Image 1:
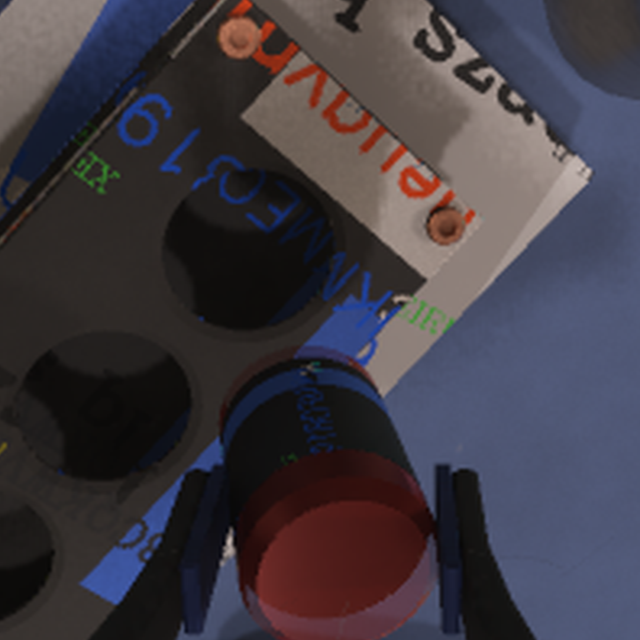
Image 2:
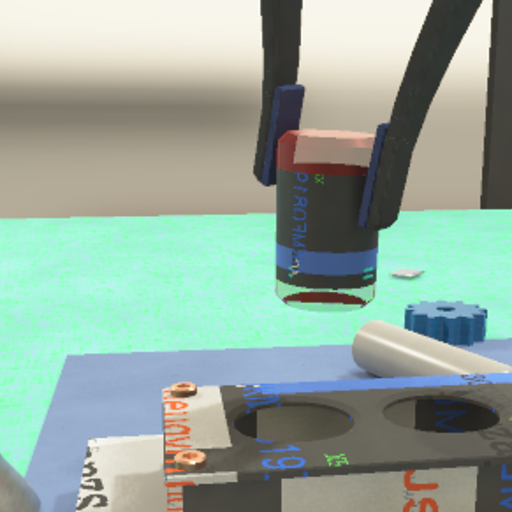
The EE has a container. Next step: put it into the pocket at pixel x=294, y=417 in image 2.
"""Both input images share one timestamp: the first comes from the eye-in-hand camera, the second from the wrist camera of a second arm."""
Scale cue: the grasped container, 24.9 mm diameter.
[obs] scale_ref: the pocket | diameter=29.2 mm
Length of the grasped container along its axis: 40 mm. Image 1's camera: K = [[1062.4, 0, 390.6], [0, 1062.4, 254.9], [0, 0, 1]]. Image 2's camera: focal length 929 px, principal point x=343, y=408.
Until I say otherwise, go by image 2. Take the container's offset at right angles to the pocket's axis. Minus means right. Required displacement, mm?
8 mm
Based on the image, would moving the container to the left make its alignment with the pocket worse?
No
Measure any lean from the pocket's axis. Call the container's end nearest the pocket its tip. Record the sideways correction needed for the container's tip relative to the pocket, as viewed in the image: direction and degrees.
Right, 2°
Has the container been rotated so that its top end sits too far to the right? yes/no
yes
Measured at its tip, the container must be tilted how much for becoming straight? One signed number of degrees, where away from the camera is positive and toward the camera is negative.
-2°
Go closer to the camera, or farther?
Closer.
